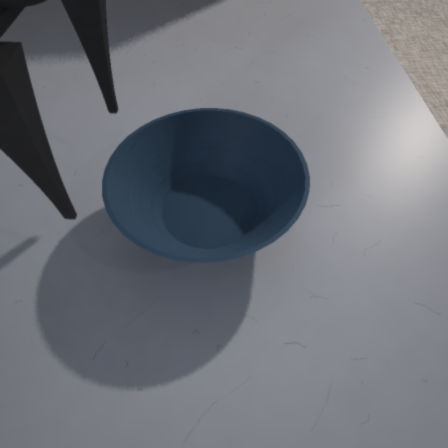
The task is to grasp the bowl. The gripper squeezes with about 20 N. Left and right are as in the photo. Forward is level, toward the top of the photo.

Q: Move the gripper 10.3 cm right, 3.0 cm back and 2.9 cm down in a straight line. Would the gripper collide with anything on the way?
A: Yes
